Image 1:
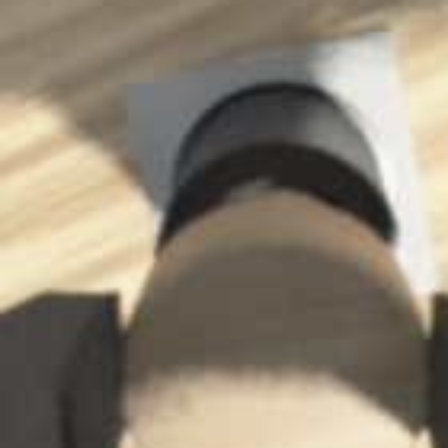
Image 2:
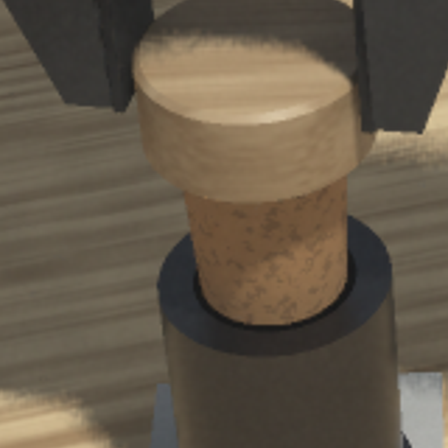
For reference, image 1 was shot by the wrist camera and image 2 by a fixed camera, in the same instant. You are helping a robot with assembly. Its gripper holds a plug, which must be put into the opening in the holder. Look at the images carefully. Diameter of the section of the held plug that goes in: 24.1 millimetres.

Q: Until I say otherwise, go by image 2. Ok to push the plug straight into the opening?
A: Yes. It's lined up and straight, so push it straight in.
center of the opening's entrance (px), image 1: [279, 264]
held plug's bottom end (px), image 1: [278, 266]
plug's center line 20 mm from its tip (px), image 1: [277, 315]
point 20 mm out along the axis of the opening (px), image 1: [276, 313]
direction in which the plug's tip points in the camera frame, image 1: [-0.02, -0.24, 0.97]
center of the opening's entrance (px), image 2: [274, 276]
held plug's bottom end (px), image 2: [274, 275]
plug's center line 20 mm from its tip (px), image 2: [264, 170]
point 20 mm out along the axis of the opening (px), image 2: [264, 171]
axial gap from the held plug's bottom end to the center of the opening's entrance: 0.2 mm
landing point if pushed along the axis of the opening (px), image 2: [274, 276]
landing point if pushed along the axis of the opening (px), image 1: [278, 265]
